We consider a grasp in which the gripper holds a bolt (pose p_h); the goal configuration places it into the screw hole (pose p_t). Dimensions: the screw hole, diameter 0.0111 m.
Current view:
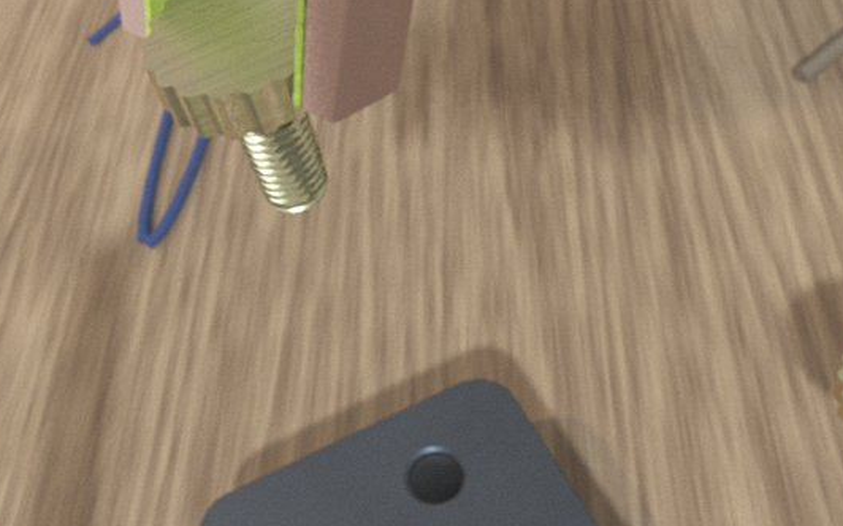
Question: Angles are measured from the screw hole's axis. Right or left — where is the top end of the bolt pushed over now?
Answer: It is pushed over to the right.

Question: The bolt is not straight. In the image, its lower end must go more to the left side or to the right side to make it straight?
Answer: right

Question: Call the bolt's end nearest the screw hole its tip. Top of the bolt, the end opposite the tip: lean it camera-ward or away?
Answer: Away

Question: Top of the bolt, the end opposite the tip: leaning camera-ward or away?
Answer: Camera-ward

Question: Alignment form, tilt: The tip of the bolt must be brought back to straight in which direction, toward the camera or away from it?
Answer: The tip must be brought back 4° toward the camera.

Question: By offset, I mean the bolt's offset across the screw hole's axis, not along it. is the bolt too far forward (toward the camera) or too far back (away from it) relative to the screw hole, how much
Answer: too far back, 7.9 mm

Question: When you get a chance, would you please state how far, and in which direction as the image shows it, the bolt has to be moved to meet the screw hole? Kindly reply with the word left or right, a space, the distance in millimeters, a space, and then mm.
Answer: right 3.6 mm

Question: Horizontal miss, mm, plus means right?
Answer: -3.6 mm
